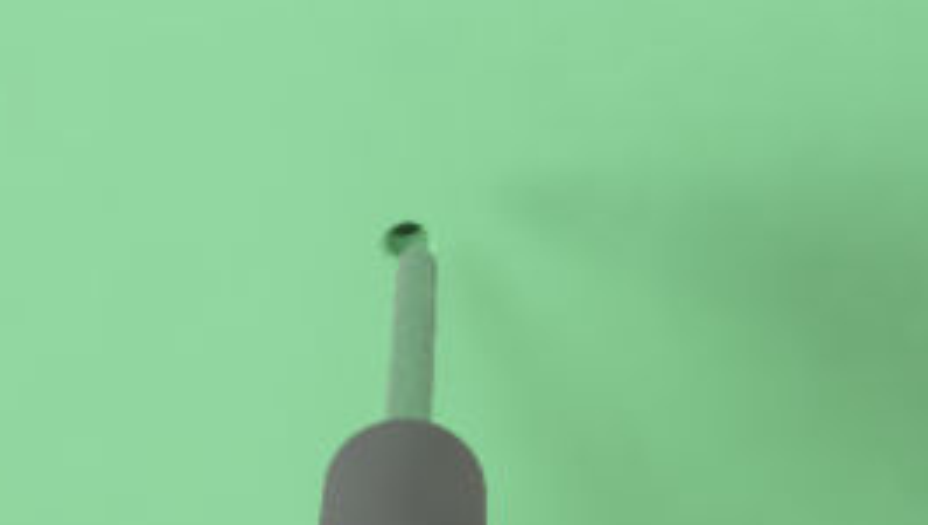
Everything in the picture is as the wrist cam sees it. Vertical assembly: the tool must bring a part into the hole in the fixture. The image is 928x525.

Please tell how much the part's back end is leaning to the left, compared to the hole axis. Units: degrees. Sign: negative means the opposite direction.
4
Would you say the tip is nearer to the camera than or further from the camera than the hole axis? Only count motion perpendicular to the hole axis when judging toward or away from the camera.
nearer
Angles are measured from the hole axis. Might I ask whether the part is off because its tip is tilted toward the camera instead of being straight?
No
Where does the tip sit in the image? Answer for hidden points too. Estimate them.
(418, 242)
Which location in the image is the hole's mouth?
(408, 244)
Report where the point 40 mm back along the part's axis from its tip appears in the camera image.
(404, 503)
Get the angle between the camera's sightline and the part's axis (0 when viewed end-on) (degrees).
22°
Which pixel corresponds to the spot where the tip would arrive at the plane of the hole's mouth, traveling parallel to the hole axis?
(406, 158)
